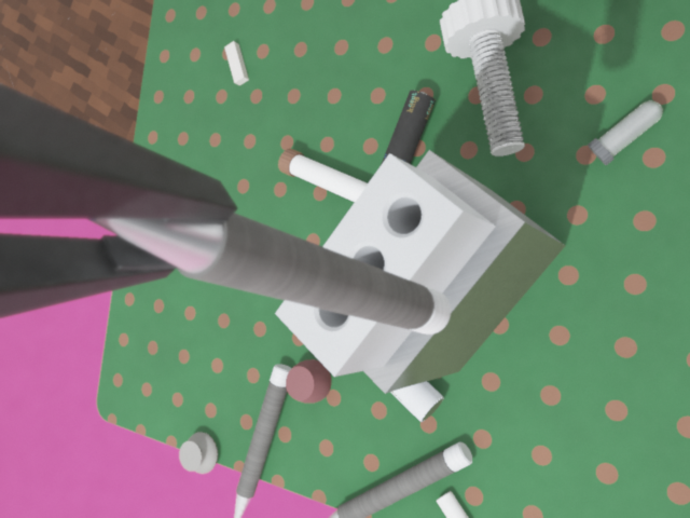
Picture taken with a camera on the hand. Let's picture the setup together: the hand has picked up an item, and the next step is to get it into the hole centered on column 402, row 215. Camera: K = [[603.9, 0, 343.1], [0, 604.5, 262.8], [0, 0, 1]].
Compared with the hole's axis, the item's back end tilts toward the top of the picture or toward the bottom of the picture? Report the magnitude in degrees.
up, 7°

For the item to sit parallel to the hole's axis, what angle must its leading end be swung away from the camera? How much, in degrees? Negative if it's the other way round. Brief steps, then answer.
Leading end at (431, 312)
50 mm back along its center line: (346, 285)
If it were straight, that would be at (359, 313)
The difference has a component of 19.6 px further from the camera
At about 3.57 px/mm, that's 19.6 / 3.57 = 5.5 mm
Its back end leans asin(5.5 / 50) = 6° that way, so its leading end points nearer to the camera
So: 6

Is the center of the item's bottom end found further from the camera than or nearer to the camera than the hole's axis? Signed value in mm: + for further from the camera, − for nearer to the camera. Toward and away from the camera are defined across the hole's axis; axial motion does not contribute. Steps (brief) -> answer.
Leading end at (431, 312), hole at (402, 215)
Gap along the axis ≈ 33.8 mm
Pushed straight in, it lands at (463, 311)
Its miss has a component of 78.2 px nearer to the camera
Scale that way ≈ 2.49 px/mm
Offset = 78.2 / 2.49 = 31.4 mm
So: -31.4

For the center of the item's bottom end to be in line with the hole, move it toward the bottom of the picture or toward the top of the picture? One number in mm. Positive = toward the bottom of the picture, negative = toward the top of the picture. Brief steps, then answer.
Leading end at (431, 312), hole at (402, 215)
Gap along the axis ≈ 33.8 mm
Pushed straight in, it lands at (463, 311)
Its miss has a component of 83.2 px toward the bottom of the picture
Scale that way ≈ 2.64 px/mm
Offset = 83.2 / 2.64 = 31.5 mm
So: -31.5
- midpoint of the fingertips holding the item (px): (195, 230)
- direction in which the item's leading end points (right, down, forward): [0.55, 0.20, 0.81]
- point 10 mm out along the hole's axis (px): (392, 211)
